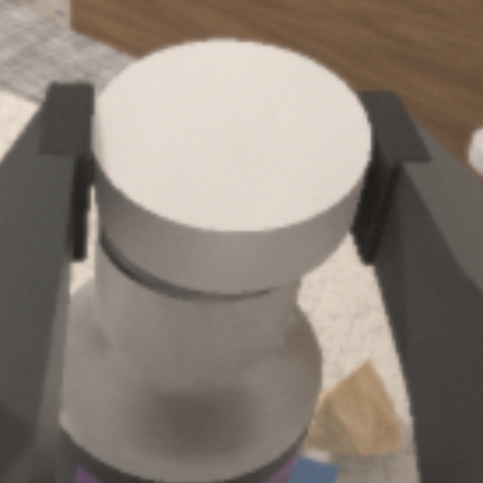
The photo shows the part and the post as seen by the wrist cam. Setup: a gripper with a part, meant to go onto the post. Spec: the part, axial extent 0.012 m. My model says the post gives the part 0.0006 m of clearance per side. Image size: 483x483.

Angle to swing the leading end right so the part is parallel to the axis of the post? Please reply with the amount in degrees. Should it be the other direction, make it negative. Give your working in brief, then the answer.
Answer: Leading end at (225, 189)
10 mm back along its center line: (230, 133)
If it were straight, that would be at (234, 125)
The difference has a component of 2.9 px left
At about 7.96 px/mm, that's 2.9 / 7.96 = 0.4 mm
Its back end leans asin(0.4 / 10) = 2° that way, so its leading end points right
Final answer: -2
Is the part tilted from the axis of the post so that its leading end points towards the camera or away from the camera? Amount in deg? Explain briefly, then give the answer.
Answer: Leading end at (225, 189)
10 mm back along its center line: (230, 133)
If it were straight, that would be at (234, 125)
The difference has a component of 7.3 px towards the camera
At about 4.28 px/mm, that's 7.3 / 4.28 = 1.7 mm
Its back end leans asin(1.7 / 10) = 10° that way, so its leading end points away from the camera
Final answer: 10° away
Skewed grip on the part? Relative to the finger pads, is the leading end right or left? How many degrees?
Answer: 4° right
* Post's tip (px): (204, 223)
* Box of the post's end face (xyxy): [100, 164, 306, 296]
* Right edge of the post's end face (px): (307, 236)
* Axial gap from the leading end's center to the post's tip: 6.0 mm
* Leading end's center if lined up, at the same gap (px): (209, 188)
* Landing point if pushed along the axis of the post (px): (220, 223)
